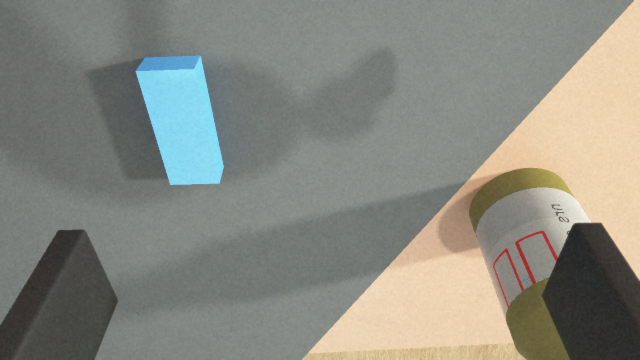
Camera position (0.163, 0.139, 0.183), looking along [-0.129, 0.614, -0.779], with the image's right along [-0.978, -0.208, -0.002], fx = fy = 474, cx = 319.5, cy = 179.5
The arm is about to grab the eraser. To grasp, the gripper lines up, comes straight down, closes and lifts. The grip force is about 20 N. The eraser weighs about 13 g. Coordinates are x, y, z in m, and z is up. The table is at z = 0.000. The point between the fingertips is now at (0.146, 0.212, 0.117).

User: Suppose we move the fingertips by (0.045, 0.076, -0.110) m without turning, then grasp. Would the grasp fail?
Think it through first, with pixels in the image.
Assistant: Open fingertips: (99, 179) and (295, 176)
Their height above the table: 0.008 m
Way in: clear.
The fingers overlap it by 0.005 m from their tips.
Width at the pads: 0.022 m
Once gripped, the pads press on it head-on.
Weight: about 13 g
Center of mass: (184, 124), 0.025 m horizontally from the middle of where it's gripped
The pads can hold that.
Answer: No.
